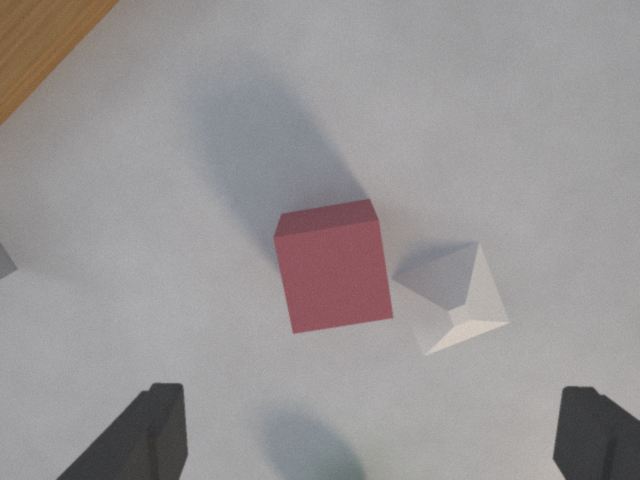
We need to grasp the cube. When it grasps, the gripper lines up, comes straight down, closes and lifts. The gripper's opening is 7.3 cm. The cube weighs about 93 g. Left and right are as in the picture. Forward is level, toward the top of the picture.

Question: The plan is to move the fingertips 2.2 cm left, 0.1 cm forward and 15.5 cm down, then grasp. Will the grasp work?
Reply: No.

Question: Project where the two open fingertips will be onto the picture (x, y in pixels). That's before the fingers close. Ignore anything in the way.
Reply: (219, 223) and (373, 224)

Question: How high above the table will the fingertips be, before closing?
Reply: 2.8 cm
